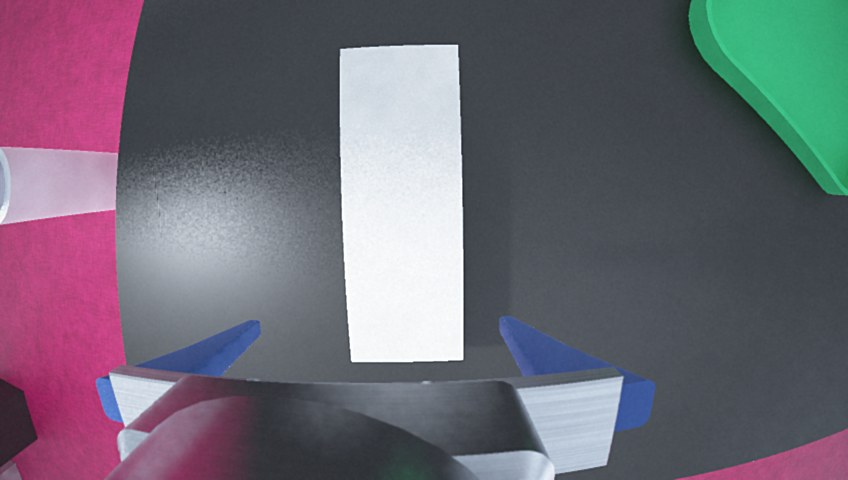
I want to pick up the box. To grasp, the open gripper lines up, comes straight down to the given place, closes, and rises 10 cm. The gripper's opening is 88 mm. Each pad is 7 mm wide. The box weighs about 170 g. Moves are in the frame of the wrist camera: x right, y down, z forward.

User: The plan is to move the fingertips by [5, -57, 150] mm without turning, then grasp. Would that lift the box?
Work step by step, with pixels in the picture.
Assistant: Open fingertips: [346, 205] and [467, 202]
Their height above the table: 11 mm
Way in: clear.
The fingers overlap it by 29 mm from their tips.
Width at the pads: 77 mm
Once gripped, the pads press on it head-on.
Weight: about 170 g
Center of mass: [403, 205], 2 mm horizontally from the middle of where it's gripped
The pads can hold that.
Answer: Yes.

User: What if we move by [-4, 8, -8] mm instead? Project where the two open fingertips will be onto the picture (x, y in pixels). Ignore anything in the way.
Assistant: [242, 352] and [490, 351]

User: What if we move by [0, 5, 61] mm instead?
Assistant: [305, 313] and [477, 309]
